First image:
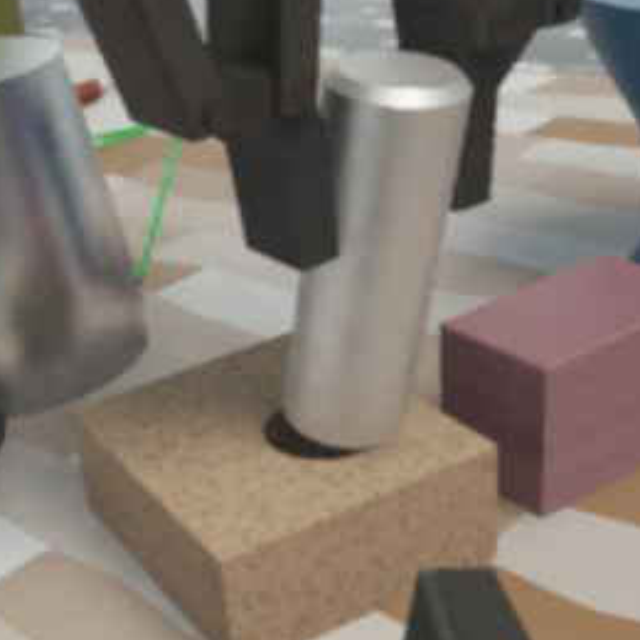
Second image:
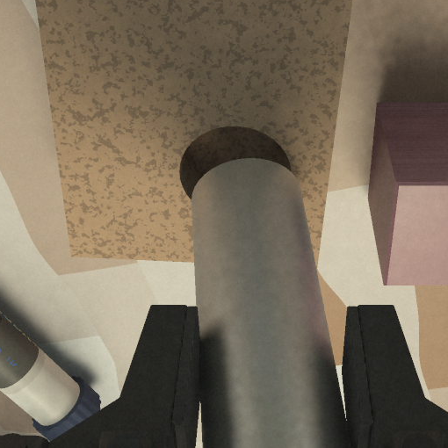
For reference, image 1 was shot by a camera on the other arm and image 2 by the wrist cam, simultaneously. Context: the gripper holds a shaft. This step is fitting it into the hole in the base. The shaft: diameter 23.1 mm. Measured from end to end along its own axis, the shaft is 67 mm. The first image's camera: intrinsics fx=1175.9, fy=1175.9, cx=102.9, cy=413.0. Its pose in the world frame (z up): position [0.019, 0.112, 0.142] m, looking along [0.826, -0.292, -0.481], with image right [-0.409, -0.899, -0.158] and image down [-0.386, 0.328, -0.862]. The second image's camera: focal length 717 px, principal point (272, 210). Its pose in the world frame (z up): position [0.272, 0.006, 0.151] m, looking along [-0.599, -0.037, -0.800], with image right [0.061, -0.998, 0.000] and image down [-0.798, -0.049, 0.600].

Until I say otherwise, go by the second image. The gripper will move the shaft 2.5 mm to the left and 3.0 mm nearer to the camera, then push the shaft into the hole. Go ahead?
No. Tilt the shaft's rear end 7° to the left and 9° nearer to the camera, pivoting on its tip. Then make that move, and slide it straight in.

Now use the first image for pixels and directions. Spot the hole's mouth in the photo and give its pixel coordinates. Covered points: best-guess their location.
(324, 427)

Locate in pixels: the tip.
(343, 420)

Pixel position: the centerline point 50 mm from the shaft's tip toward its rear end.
(382, 171)

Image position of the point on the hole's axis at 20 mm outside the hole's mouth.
(317, 333)

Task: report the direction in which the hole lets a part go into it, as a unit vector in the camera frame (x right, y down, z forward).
[0.16, 0.86, 0.48]

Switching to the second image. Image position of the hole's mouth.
(235, 174)

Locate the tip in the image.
(246, 192)

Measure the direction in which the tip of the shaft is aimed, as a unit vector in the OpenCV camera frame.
[-0.11, -0.72, 0.69]

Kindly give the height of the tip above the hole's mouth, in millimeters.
2.0 mm

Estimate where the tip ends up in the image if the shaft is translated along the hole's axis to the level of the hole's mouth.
(246, 187)

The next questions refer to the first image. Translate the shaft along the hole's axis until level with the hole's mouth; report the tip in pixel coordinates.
(344, 429)

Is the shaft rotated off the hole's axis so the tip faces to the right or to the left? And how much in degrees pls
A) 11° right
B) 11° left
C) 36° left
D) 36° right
B

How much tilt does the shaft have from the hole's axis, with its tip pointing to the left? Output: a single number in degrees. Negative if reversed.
11

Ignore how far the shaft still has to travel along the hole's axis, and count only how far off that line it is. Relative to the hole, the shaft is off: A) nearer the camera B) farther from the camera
A

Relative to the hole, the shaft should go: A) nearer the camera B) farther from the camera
B
